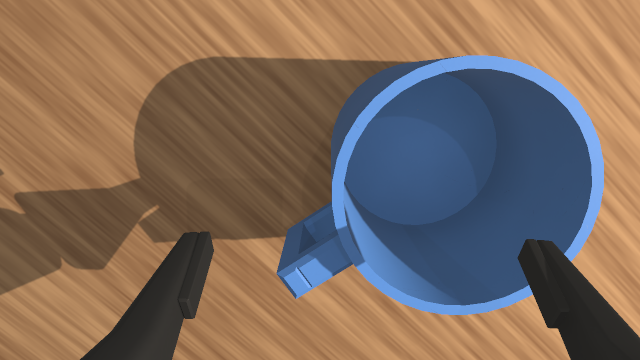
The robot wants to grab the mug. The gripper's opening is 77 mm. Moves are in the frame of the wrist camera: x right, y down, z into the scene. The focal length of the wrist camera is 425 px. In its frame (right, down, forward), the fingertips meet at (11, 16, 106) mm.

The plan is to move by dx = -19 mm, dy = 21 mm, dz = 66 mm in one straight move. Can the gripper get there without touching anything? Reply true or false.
false

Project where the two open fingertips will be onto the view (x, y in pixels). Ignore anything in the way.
(206, 268) and (396, 273)
